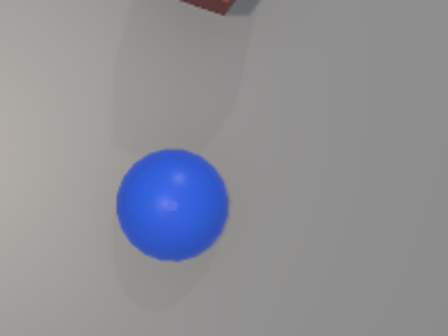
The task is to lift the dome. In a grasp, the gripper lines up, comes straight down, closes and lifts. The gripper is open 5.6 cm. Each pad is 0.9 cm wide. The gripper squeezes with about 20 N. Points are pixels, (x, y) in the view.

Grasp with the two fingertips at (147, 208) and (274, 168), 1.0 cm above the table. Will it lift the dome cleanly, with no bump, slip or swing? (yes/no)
no
